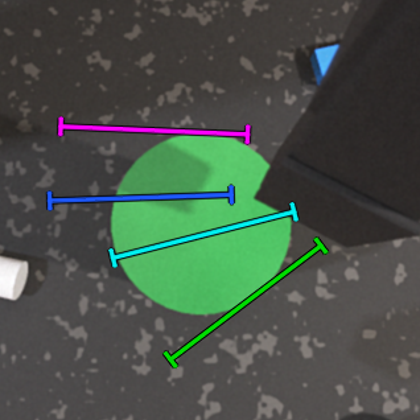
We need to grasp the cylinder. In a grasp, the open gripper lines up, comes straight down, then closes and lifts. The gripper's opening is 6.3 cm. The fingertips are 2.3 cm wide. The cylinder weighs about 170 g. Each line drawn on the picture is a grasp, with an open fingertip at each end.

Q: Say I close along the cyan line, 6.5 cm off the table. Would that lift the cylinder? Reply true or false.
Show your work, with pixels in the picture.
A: Open fingertips: (112, 257) and (294, 211)
Way in: clear.
The fingers overlap it by 3.4 cm from their tips.
Width at the pads: 4.9 cm
Once gripped, the pads press on it head-on.
Weight: about 170 g
Center of mass: (199, 232), 0.2 cm horizontally from the middle of where it's gripped
The pads can hold that.
Answer: true
